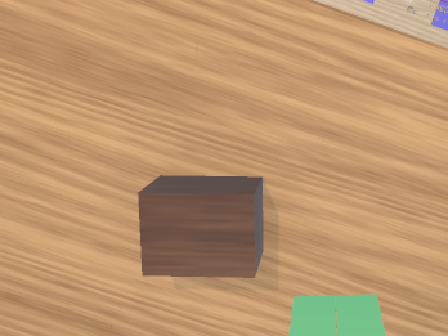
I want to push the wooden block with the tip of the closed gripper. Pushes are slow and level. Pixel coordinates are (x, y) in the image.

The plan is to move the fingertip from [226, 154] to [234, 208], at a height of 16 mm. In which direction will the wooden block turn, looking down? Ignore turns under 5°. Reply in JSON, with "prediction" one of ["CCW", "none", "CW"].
{"prediction": "CW"}

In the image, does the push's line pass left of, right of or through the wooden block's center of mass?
Right of it

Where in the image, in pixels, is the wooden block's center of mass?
[205, 224]

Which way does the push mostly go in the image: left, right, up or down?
down
